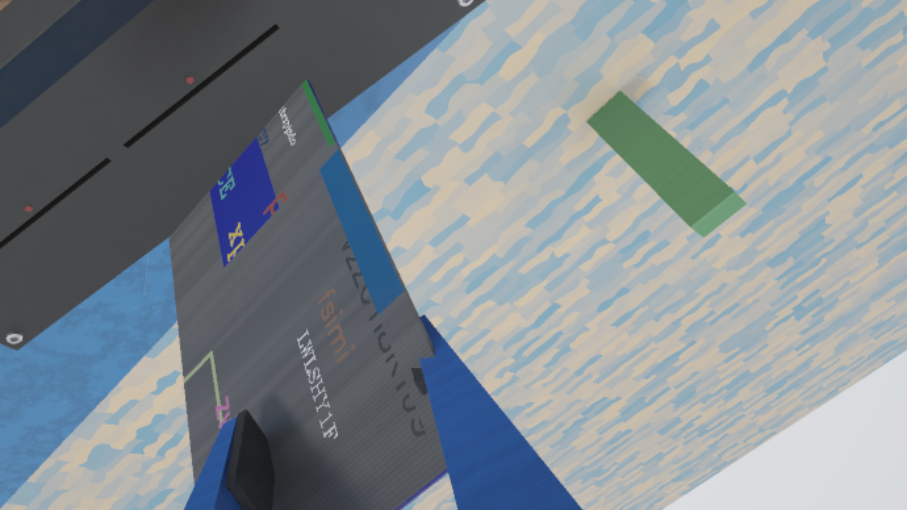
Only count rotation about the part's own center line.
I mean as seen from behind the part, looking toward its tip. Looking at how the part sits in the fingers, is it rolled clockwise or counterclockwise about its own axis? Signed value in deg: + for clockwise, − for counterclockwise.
-22
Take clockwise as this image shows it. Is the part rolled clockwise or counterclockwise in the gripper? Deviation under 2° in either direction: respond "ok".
counterclockwise
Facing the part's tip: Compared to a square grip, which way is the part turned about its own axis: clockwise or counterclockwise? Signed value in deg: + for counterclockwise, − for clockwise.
-22
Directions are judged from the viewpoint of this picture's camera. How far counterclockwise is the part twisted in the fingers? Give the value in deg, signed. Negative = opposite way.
22
